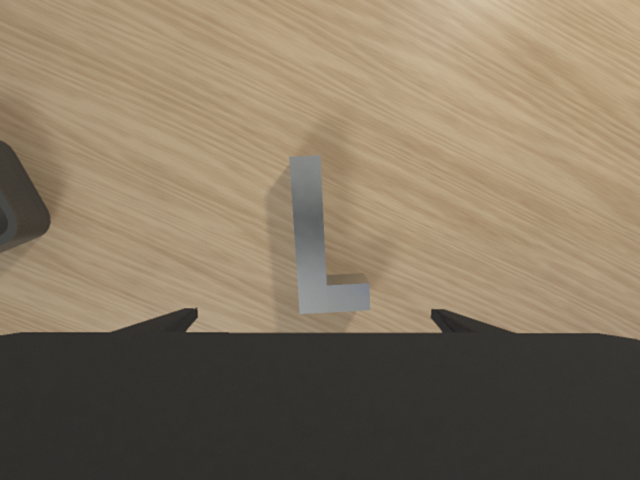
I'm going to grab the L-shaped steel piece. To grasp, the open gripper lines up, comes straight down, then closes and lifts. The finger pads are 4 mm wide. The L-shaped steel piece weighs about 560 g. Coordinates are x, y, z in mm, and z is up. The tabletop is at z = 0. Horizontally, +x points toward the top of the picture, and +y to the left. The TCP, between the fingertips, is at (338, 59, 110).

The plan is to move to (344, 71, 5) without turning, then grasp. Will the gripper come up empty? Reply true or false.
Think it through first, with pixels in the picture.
Open fingertips: (236, 246) and (361, 247)
Their height above the table: 5 mm
Way in: clear.
The fingers overlap it by 19 mm from their tips.
Width at the pads: 20 mm
Once gripped, the pads press on it head-on.
Weight: about 560 g
Center of mass: (318, 248), 4 mm horizontally from the middle of where it's gripped
The pads can hold that.
Answer: false

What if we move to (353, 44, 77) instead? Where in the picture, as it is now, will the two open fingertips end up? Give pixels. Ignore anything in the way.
(250, 257) and (437, 258)

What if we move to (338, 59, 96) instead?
(210, 299) and (418, 299)

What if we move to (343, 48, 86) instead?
(238, 282) and (434, 283)

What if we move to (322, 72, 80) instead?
(197, 316) and (381, 317)

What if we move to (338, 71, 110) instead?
(168, 312) and (401, 313)

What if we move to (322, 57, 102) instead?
(212, 338) and (426, 339)

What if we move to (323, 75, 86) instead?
(186, 321) and (378, 322)

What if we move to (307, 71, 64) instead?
(211, 329) and (375, 329)
